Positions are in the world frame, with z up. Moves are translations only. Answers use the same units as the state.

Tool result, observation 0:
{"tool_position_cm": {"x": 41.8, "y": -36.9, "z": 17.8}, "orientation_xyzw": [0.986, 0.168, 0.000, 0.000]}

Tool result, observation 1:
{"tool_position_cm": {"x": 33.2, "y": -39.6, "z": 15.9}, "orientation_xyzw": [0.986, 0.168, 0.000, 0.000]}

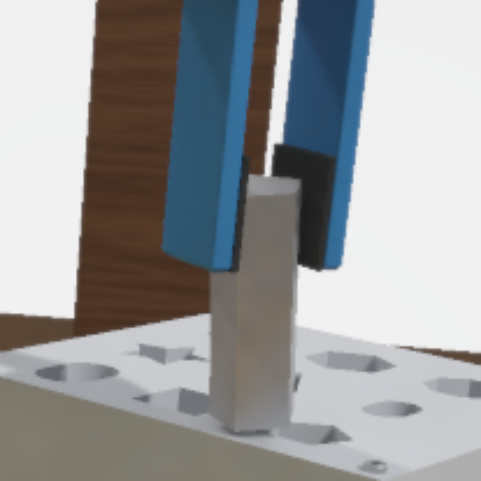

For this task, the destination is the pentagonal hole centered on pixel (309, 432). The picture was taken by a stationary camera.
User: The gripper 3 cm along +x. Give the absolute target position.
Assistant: {"x": 36.2, "y": -39.6, "z": 15.9}
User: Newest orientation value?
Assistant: [0.986, 0.168, 0.000, 0.000]
